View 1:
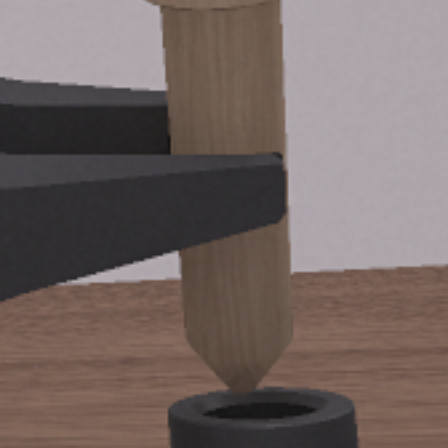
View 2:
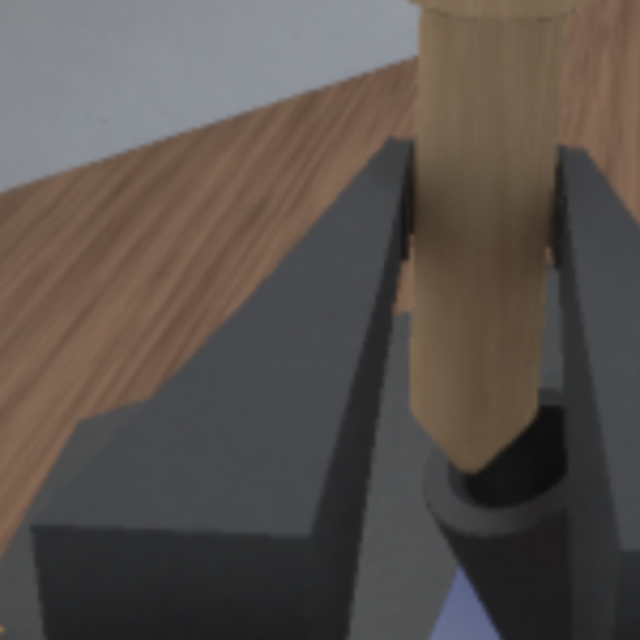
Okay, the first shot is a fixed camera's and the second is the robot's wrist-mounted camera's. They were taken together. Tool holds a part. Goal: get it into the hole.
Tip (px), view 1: (241, 385)
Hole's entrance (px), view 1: (259, 404)
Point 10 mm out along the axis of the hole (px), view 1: (254, 345)
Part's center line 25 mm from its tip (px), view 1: (234, 262)
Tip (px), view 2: (470, 459)
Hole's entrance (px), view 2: (518, 445)
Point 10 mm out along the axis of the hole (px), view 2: (493, 394)
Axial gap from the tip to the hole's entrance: 2 mm
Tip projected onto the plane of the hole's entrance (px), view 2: (475, 469)
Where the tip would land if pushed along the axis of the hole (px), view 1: (242, 397)

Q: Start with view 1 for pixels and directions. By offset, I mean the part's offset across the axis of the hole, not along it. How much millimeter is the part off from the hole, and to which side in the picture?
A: 3 mm to the left

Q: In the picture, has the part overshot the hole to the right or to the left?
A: It has overshot to the left.

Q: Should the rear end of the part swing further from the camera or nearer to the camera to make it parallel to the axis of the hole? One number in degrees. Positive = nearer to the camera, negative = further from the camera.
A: -25.4

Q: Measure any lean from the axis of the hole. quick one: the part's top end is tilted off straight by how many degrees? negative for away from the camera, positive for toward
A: +25.4°

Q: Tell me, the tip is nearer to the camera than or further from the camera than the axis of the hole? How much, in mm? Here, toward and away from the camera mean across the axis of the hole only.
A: 7 mm further
